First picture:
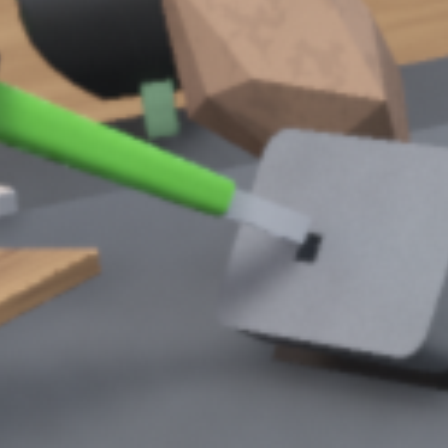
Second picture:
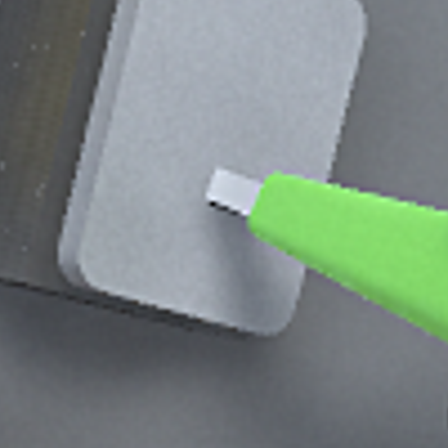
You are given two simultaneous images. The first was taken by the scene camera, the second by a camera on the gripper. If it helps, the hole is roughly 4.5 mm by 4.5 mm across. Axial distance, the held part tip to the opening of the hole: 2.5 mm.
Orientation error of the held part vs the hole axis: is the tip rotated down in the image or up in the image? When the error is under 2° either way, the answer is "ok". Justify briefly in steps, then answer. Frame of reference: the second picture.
Tip at [223, 188]
30 mm back along its center line: [342, 234]
If it were straight, that would be at [352, 184]
The difference has a component of 49.1 px down in the image
At about 9.84 px/mm, that's 49.1 / 9.84 = 5.0 mm
Its rear end leans asin(5.0 / 30) = 10° that way, so its tip points up in the image
So: up

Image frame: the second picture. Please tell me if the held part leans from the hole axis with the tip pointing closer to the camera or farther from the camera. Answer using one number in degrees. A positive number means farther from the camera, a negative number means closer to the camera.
2

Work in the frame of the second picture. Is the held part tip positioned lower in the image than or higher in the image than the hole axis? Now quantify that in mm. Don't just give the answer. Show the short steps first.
Tip at [223, 188], hole at [228, 193]
Gap along the axis ≈ 2.5 mm
Pushed straight in, it lands at [214, 188]
Its miss has a component of 4.8 px up in the image
Scale that way ≈ 8.09 px/mm
Offset = 4.8 / 8.09 = 0.6 mm
So: higher, 0.6 mm

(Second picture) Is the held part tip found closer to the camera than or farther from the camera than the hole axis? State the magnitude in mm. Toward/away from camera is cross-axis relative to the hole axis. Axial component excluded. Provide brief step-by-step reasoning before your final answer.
The second picture: tip at [223, 188], hole at [228, 193]
The first picture: tip at [300, 229], hole at [308, 247]
Let g be the gap along the axis, d the offset away from the second picture's camera, and s the offset downward in the second picture
s ≈ -0.6 mm
In the second picture it looks -0.6 mm out along the axis: 0.45 g + 0.89 d = -0.6
In the first picture it looks 2.1 mm out along the axis: 0.76 g - 0.3 d + 0.57 s = 2.1
Solving: g = 2.5 mm, d = -1.9 mm
So: closer, 1.9 mm

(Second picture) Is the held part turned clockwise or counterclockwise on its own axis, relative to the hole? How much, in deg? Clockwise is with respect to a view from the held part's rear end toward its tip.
Can't tell exactly from this view: probably between 30° clockwise and 3° counterclockwise. I'd look again from closer, or from another side.
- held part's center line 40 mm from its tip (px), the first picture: [65, 138]
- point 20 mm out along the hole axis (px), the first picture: [208, 203]
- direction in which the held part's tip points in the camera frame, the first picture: [0.74, 0.29, 0.61]
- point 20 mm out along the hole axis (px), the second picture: [307, 191]
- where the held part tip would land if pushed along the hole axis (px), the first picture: [312, 234]

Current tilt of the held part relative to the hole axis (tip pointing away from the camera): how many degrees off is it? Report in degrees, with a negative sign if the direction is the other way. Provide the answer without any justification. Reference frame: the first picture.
-9

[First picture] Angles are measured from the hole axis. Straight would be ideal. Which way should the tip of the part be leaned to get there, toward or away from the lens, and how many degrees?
Away from the lens, 9°
